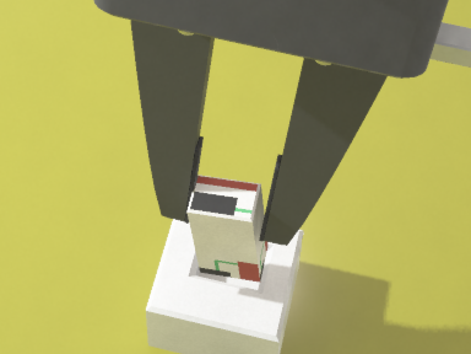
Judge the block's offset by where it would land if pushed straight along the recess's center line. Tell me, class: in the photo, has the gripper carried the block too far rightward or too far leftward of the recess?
It has carried it too far rightward.

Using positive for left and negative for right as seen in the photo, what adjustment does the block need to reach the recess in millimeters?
+1 mm

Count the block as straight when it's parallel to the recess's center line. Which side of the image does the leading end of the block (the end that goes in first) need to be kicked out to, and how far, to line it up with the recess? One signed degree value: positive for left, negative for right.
6°

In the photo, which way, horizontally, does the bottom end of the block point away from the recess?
Right

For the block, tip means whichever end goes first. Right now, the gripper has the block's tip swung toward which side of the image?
Right

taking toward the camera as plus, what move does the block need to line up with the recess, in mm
-6 mm
